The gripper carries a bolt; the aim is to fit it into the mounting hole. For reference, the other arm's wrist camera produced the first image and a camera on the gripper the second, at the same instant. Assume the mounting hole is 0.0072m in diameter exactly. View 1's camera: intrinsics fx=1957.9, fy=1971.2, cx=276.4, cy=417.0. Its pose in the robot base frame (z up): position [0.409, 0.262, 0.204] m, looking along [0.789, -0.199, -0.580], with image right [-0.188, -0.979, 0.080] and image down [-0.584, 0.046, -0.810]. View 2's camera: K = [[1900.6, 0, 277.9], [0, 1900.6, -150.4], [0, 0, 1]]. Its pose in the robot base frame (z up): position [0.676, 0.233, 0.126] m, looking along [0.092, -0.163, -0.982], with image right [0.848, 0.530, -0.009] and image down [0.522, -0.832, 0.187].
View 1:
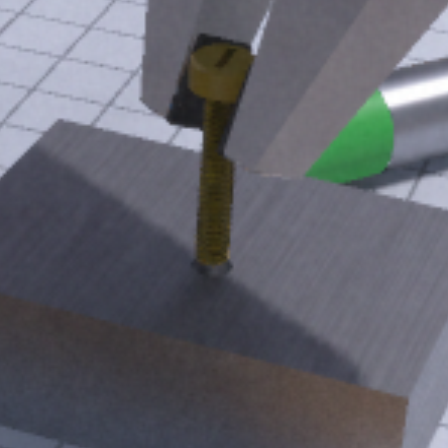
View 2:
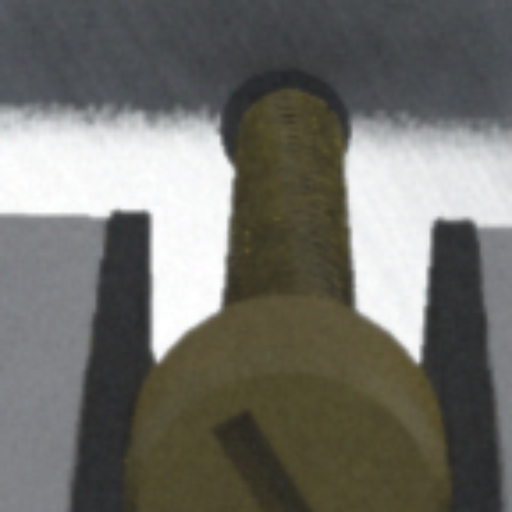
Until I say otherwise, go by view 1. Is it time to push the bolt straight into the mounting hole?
Yes. It's lined up and straight, so push it straight in.

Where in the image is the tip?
(211, 257)

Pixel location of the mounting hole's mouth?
(211, 265)

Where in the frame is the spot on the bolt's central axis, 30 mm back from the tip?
(222, 99)

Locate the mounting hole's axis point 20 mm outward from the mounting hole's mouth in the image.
(219, 162)

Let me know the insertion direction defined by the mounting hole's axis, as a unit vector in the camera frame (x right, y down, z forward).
[-0.08, 0.81, 0.58]

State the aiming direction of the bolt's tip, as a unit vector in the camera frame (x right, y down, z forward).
[-0.08, 0.81, 0.58]

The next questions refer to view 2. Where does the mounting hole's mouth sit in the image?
(285, 132)

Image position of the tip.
(289, 141)

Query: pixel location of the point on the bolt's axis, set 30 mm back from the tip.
(287, 407)

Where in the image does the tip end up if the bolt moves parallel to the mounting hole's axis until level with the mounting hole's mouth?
(289, 132)

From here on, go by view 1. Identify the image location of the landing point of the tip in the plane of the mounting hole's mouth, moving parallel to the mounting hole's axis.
(210, 264)
